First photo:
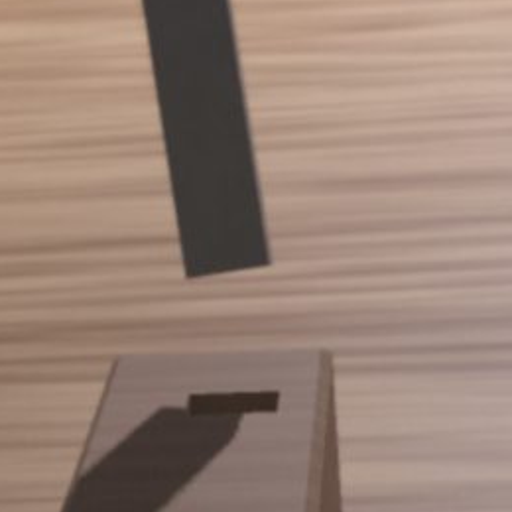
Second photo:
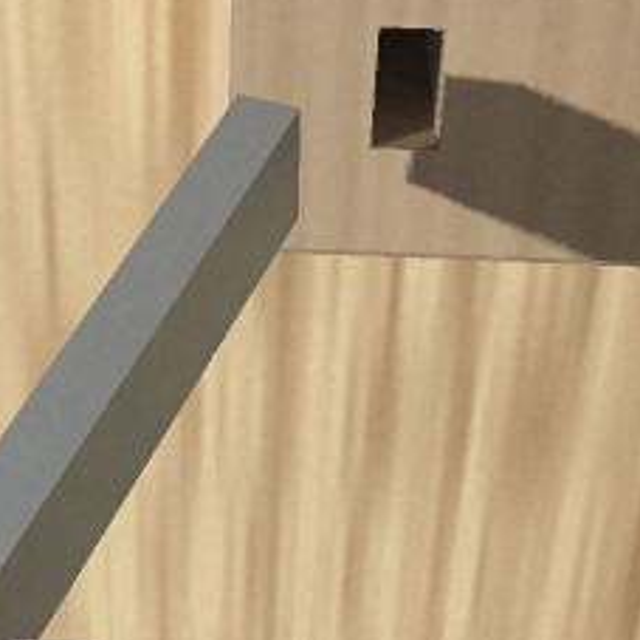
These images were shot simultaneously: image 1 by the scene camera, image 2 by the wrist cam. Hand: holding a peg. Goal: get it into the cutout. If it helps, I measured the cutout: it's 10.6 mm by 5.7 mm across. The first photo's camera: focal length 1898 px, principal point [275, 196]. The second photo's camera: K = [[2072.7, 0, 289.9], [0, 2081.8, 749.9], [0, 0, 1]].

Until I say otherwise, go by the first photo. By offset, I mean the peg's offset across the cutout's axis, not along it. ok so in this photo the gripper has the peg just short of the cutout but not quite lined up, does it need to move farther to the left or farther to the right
farther to the left
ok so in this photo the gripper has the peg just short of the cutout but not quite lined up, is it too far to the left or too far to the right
too far to the right
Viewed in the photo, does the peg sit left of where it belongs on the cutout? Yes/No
No
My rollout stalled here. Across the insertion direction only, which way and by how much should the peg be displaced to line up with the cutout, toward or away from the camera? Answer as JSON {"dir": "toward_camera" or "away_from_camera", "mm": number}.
{"dir": "toward_camera", "mm": 11.4}
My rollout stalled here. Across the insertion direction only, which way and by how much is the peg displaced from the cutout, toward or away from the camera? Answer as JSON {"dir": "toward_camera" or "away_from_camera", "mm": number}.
{"dir": "away_from_camera", "mm": 11.4}
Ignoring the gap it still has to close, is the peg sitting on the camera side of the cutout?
No
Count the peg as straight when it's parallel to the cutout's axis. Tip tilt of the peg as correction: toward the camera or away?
As correction, the tip should be tilted 21° away from the camera.
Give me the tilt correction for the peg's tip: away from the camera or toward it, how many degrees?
Away from the camera, 21°
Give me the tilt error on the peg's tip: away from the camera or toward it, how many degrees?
Toward the camera, 21°
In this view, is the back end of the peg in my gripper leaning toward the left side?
Yes
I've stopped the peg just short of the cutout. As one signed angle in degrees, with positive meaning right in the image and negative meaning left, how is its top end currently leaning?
-4°
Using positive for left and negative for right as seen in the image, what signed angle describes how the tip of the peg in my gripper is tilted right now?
-4°
